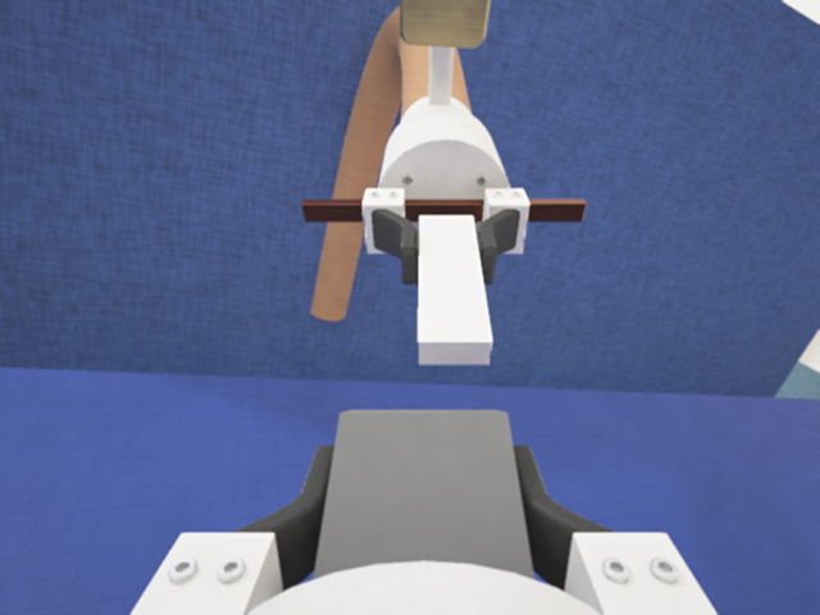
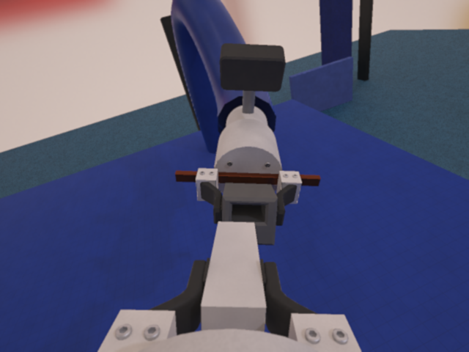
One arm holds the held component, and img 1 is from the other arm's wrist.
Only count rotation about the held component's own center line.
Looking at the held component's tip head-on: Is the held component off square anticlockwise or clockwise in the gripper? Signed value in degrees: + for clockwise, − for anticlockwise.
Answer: 0
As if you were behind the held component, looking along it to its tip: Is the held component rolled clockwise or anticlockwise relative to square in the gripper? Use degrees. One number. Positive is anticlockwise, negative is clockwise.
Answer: 0
